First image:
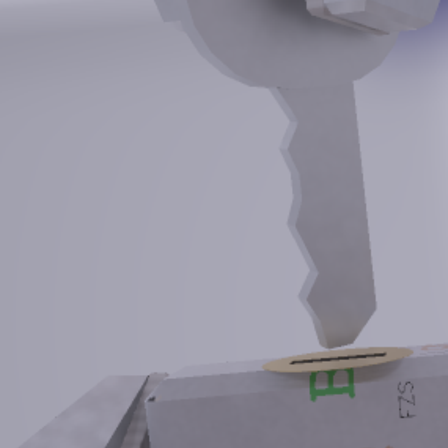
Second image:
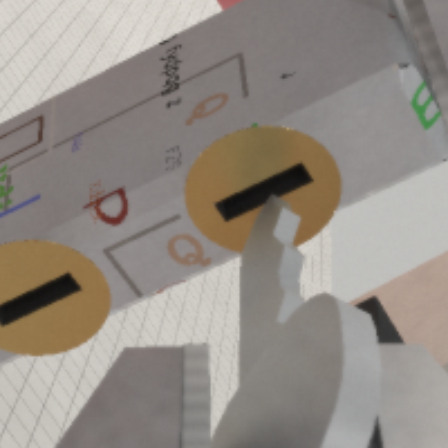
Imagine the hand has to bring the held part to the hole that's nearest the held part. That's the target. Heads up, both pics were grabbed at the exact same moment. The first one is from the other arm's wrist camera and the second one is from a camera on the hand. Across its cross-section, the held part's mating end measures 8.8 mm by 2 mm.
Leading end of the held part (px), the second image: (273, 209)
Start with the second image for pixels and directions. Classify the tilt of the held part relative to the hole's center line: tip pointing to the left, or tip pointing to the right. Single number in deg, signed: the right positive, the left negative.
3.2
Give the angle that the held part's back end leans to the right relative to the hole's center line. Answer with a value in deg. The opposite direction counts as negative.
-3.2
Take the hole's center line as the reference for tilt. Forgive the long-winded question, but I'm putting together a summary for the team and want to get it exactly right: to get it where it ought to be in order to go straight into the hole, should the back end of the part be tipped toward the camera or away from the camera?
Away
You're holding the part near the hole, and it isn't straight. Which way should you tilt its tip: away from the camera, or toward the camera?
toward
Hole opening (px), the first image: (338, 358)
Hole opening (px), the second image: (263, 192)
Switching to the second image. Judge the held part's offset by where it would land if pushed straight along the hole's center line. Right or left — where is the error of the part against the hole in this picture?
Right
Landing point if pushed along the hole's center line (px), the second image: (272, 201)
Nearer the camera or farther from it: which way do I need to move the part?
Nearer the camera.
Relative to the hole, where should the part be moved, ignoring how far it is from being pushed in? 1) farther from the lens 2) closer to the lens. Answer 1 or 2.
2
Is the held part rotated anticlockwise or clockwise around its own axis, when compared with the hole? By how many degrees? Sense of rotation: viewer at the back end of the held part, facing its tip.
31.5° anticlockwise
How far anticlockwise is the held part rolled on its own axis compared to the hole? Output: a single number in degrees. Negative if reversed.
31.5
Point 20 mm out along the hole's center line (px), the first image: (318, 155)
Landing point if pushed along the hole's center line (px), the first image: (337, 357)
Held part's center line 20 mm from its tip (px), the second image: (276, 325)
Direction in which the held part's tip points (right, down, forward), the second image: [-0.01, -0.51, 0.86]
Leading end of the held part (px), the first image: (336, 344)
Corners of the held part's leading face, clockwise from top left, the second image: (271, 193), (289, 203), (275, 224), (257, 215)
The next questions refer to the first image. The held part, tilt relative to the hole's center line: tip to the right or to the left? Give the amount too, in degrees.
1.0° right
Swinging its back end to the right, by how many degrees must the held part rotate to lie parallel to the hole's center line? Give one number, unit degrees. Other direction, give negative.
1.0
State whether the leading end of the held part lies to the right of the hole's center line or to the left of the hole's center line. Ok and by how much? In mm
0.1 mm left
